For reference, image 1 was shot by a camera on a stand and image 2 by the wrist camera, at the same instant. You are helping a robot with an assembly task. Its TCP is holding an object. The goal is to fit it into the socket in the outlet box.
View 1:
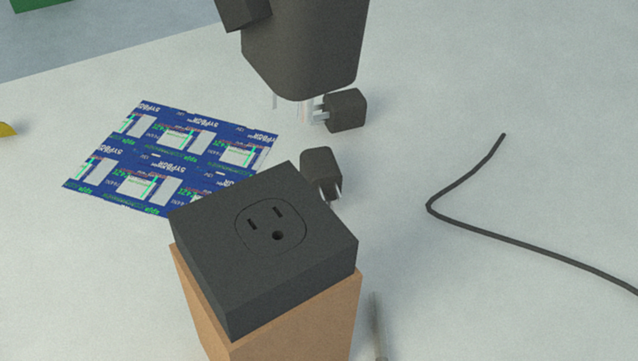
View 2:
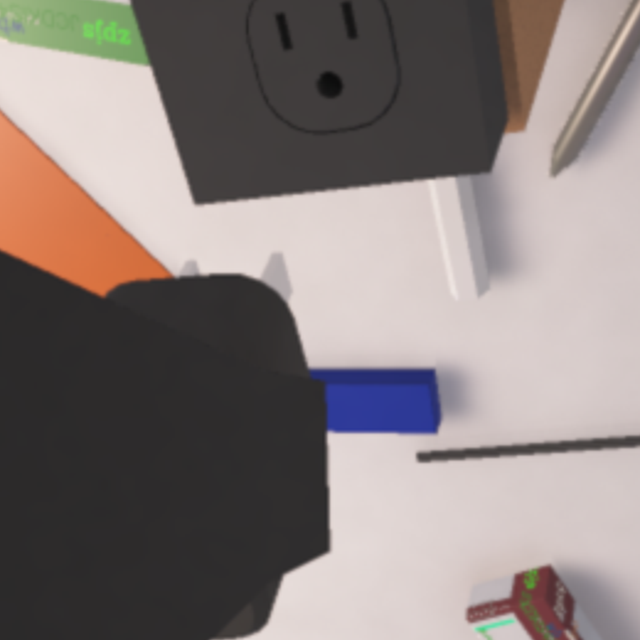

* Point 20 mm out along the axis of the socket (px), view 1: (268, 195)
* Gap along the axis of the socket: 71 mm
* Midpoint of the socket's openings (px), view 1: (270, 225)
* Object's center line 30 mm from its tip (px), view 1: (300, 24)
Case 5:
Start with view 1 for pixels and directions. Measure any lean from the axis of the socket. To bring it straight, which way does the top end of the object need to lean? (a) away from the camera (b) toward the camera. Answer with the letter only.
a
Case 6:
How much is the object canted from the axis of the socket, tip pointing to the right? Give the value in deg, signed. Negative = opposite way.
-3
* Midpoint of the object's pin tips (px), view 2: (249, 305)
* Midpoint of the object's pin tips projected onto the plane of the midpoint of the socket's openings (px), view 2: (363, 110)
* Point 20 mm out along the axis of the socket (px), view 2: (292, 95)
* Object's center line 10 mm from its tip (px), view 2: (230, 346)
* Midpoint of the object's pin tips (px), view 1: (295, 107)
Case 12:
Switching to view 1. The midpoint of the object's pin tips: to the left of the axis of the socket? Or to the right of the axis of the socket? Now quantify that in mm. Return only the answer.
Right, 10 mm
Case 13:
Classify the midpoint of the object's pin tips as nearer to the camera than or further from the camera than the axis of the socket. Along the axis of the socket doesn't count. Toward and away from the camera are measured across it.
Nearer
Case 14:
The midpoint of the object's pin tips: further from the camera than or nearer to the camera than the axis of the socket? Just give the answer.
Nearer
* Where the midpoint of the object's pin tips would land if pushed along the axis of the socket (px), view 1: (295, 239)
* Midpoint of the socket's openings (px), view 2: (322, 54)
